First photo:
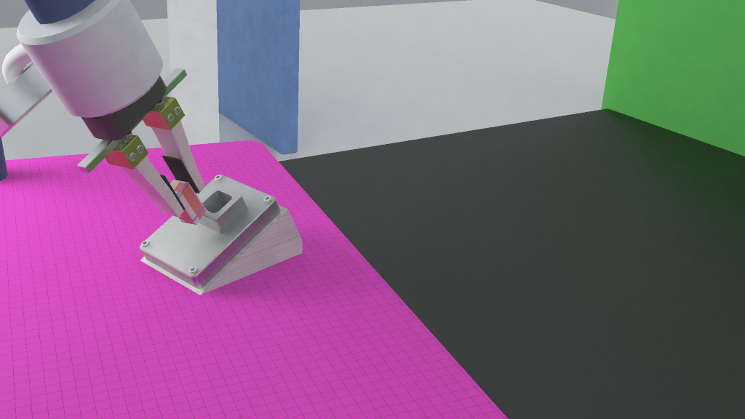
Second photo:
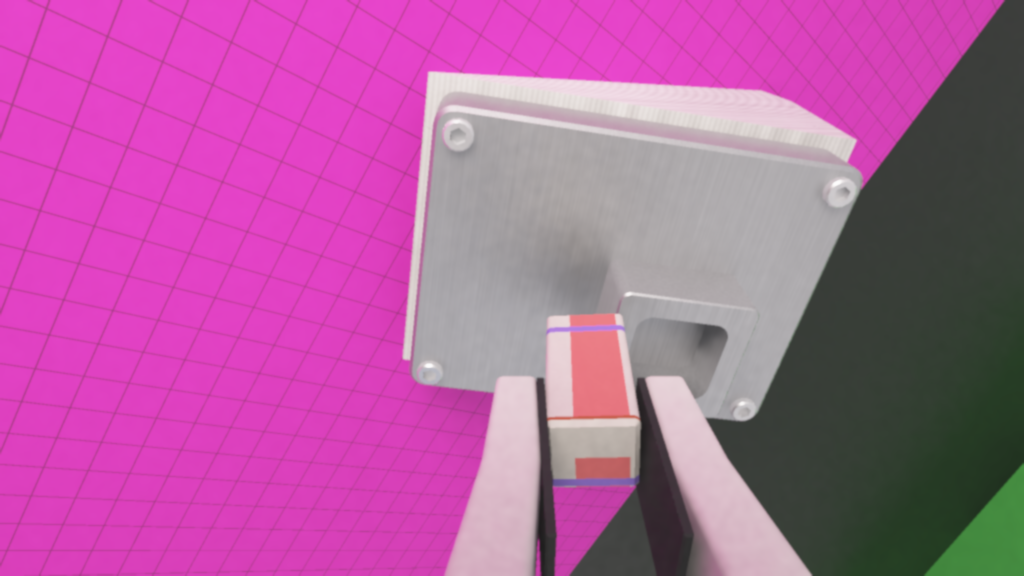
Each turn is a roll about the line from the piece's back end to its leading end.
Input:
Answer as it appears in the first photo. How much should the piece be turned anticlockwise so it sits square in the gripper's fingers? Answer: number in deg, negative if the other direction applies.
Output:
-5

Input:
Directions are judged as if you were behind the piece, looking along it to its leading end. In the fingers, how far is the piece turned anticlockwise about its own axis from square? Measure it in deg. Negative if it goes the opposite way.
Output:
+5

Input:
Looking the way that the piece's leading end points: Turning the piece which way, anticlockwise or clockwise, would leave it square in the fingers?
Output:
Clockwise

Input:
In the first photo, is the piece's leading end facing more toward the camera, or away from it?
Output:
Away
